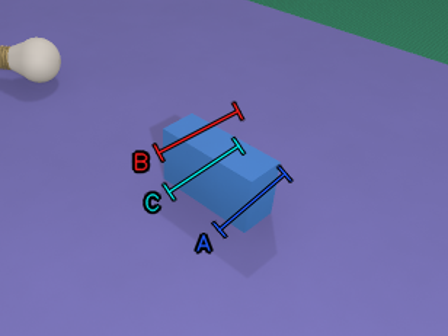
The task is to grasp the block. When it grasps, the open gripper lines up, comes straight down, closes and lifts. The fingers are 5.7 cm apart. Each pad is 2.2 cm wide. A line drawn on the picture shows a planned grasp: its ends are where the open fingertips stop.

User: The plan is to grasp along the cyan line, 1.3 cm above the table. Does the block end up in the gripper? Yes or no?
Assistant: Yes
